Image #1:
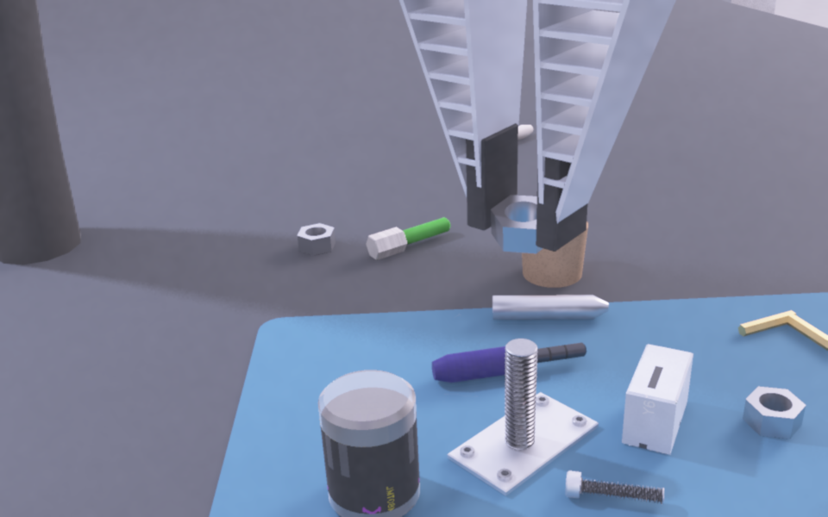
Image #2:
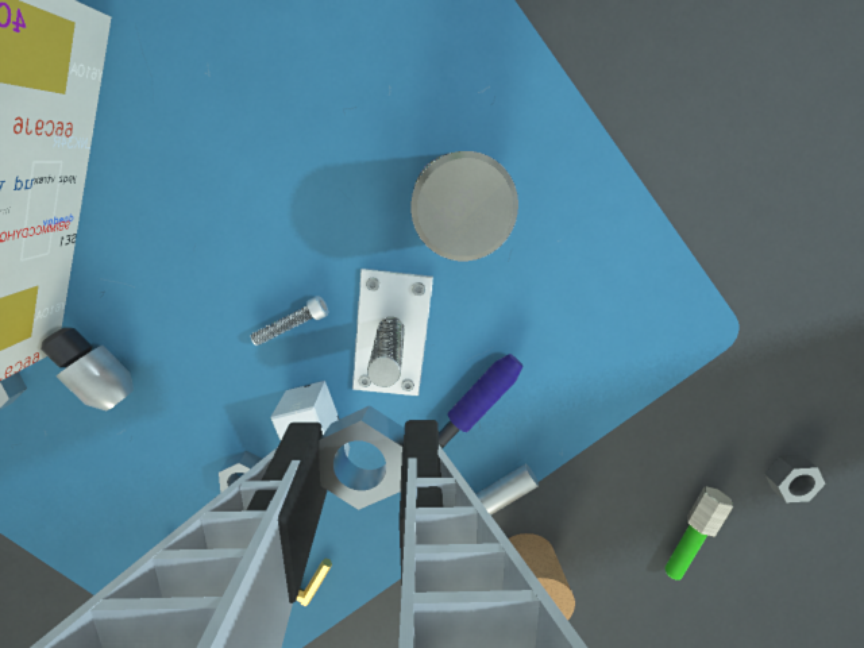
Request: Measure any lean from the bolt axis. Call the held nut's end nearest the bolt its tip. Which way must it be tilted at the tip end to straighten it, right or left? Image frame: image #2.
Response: left
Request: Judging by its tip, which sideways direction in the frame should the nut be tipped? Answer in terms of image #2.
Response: Left
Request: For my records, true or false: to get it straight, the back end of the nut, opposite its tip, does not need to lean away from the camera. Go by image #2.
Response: False
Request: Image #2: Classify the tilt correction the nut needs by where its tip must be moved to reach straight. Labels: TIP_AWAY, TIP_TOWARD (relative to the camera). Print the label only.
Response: TIP_TOWARD
